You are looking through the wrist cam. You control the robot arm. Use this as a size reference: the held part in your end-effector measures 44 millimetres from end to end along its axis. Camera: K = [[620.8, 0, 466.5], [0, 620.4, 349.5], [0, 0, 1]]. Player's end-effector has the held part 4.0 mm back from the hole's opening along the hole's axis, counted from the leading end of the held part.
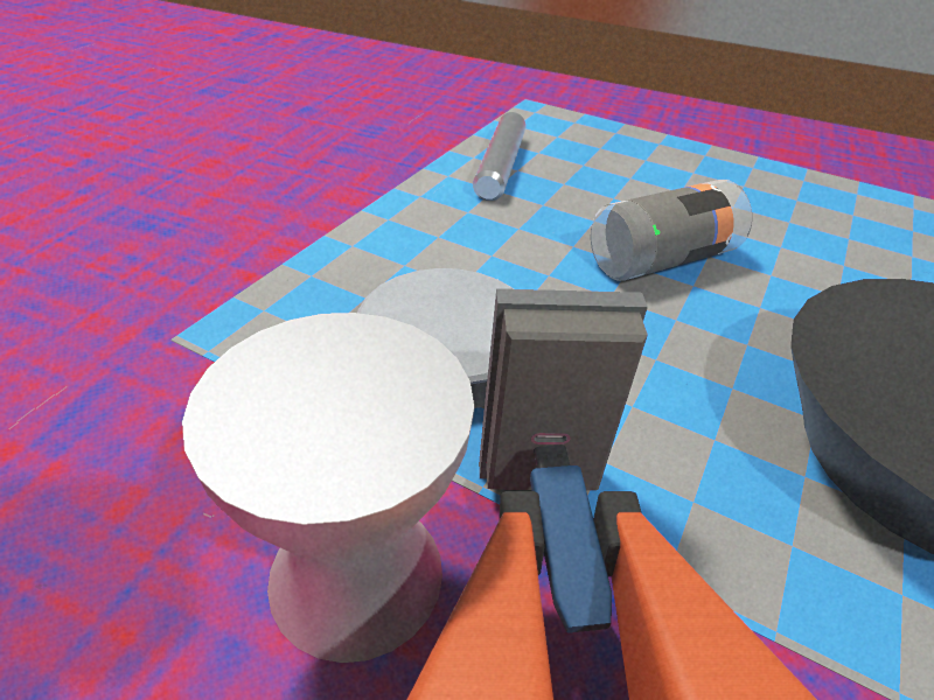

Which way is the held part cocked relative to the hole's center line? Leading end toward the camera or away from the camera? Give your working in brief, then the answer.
If it were straight, the held part would be seen about 51° from end-on
It's seen about 59° from end-on
Its rear end leans 59 - 51 = 8° away from the camera, so its leading end points toward the camera
Answer: toward
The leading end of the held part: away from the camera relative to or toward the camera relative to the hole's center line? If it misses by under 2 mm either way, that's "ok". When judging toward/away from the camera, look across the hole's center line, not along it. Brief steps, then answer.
Leading end at (549, 447), hole at (550, 438)
Gap along the axis ≈ 4.0 mm
Pushed straight in, it lands at (547, 435)
Its miss has a component of 3.5 px toward the camera
Scale that way ≈ 2.51 px/mm
Offset = 3.5 / 2.51 = 1.4 mm
Answer: ok
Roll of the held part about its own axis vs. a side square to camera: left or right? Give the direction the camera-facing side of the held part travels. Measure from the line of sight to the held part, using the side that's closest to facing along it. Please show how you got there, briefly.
Across its leading end, its midline runs from (533, 449) to (565, 446)
Square to the camera, that would run from (533, 451) to (565, 444)
So it's rolled about 13° right
Answer: right
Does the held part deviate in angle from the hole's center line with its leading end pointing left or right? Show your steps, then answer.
Leading end at (549, 447)
30 mm back along its center line: (574, 563)
If it were straight, that would be at (566, 556)
The difference has a component of 7.3 px right
At about 4.62 px/mm, that's 7.3 / 4.62 = 1.6 mm
Its rear end leans asin(1.6 / 30) = 3° that way, so its leading end points left
Answer: left
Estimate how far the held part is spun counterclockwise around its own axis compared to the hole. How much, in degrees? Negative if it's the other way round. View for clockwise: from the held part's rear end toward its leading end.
3
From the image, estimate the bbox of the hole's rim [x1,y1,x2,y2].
[534, 435, 567, 442]
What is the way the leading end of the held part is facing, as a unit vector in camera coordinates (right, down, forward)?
[-0.10, -0.75, 0.66]
